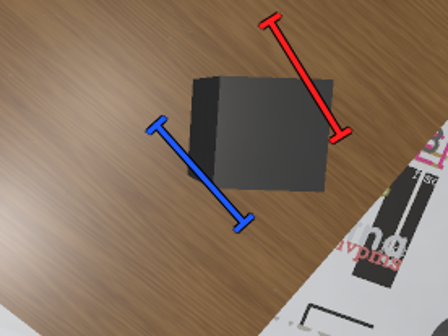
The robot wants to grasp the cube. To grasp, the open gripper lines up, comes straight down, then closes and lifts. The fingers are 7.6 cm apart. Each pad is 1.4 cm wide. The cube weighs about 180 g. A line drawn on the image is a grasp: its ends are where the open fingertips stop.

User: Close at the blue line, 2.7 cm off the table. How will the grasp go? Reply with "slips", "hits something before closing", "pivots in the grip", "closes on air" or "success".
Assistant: slips
